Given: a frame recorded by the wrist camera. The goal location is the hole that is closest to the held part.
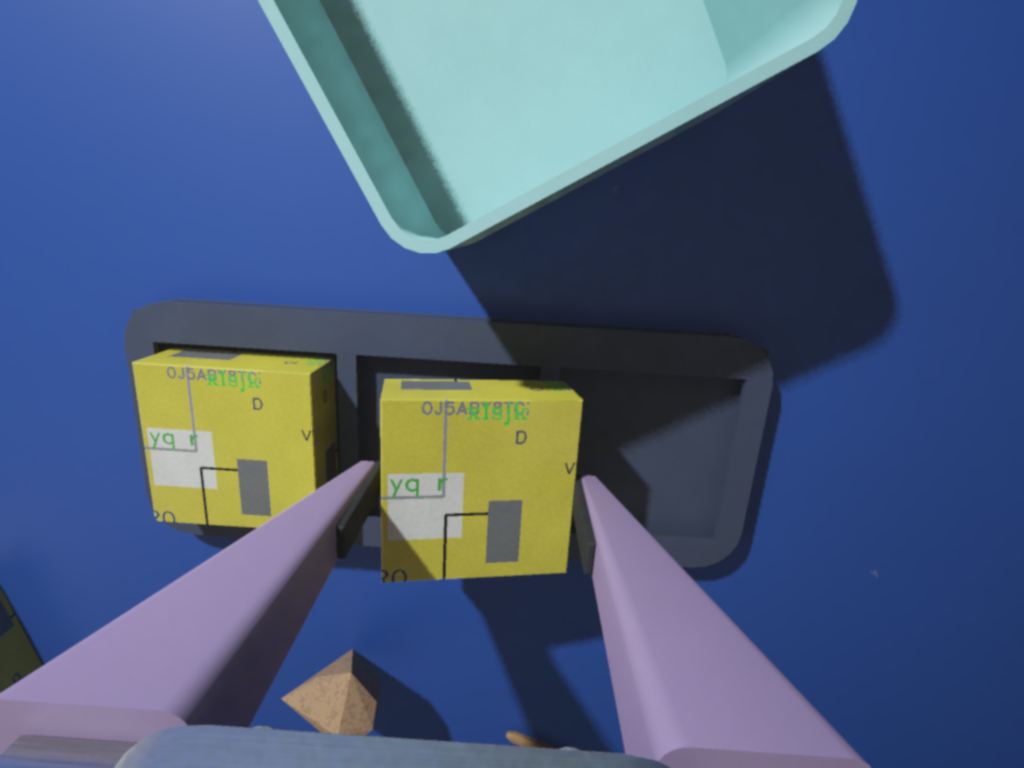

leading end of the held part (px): (472, 462)
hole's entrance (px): (445, 446)
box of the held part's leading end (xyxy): [384, 378, 562, 542]
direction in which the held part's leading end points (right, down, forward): [-0.17, -0.26, 0.95]
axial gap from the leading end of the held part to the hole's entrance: 12.5 mm
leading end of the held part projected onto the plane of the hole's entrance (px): (476, 446)
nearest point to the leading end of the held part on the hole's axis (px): (440, 462)
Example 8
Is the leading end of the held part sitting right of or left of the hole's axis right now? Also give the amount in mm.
right, 9.4 mm
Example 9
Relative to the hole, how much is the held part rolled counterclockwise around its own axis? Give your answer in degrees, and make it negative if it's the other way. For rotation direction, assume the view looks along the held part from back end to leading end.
0
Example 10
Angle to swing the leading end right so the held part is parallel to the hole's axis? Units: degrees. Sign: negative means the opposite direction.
+10
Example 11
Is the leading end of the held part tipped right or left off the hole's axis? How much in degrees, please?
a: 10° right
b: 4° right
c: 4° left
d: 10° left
d
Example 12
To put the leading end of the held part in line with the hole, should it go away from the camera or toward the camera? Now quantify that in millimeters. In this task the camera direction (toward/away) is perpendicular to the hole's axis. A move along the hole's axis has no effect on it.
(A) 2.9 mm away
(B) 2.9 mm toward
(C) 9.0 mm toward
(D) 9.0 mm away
A
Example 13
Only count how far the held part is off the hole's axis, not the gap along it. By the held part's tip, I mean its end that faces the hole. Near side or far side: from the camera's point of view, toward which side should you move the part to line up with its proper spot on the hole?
Far side
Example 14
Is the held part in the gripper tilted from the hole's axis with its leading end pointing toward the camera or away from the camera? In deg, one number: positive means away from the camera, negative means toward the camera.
+4
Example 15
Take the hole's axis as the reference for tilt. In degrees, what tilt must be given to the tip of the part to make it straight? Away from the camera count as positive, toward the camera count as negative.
-4°
